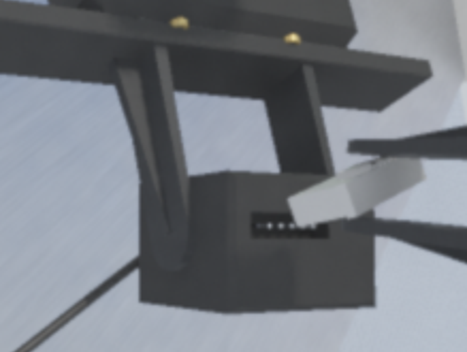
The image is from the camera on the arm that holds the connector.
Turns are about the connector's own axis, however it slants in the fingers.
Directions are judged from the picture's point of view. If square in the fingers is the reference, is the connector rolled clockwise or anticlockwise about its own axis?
anticlockwise
